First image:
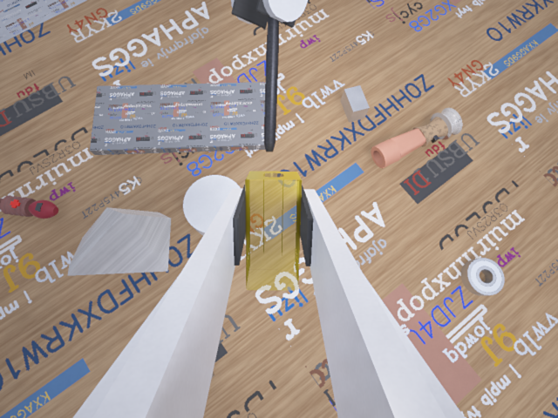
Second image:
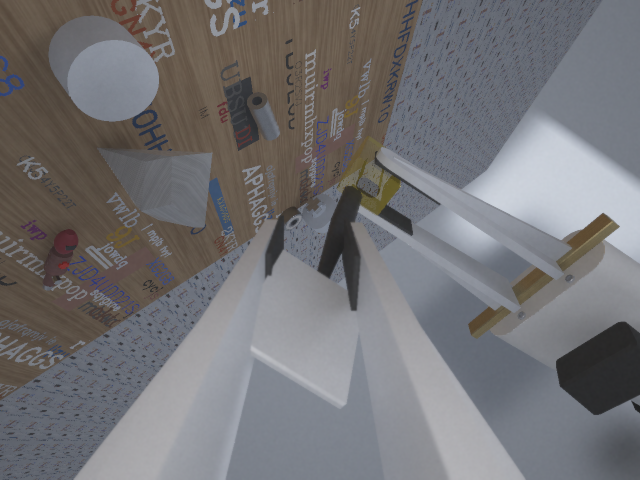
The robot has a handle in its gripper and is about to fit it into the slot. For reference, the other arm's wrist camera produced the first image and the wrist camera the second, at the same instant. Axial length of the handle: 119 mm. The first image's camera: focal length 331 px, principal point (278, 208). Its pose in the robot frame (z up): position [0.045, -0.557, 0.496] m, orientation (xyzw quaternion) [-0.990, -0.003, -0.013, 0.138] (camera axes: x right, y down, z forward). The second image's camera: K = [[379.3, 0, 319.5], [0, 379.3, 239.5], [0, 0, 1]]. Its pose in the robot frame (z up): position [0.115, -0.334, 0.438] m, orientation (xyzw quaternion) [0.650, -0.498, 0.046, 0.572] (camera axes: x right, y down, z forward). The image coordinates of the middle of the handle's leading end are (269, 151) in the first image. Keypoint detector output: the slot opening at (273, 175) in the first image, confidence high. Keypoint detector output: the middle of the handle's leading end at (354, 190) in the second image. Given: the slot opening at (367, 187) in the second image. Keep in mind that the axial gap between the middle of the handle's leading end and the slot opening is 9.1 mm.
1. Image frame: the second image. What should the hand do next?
Move the handle 6 mm right. Then push it straight in.
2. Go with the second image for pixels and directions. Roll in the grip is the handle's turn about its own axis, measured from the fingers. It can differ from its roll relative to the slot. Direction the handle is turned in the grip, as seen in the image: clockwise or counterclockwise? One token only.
clockwise
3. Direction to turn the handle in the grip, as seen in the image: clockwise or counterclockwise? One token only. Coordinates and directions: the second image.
counterclockwise
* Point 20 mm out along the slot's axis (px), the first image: (274, 125)
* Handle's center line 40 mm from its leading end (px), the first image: (272, 49)
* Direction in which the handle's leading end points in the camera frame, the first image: [-0.04, 0.97, 0.23]
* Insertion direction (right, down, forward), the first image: [-0.02, 0.97, 0.23]
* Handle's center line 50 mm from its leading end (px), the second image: (337, 235)
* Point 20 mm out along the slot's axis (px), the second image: (363, 202)
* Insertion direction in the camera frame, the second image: [0.21, -0.47, 0.86]
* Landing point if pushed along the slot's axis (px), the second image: (356, 184)
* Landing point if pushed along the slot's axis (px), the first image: (269, 173)
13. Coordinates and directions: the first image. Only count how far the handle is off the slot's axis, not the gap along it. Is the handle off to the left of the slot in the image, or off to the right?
It's off to the left.
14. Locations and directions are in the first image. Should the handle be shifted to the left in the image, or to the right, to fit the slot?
It should be shifted to the right.
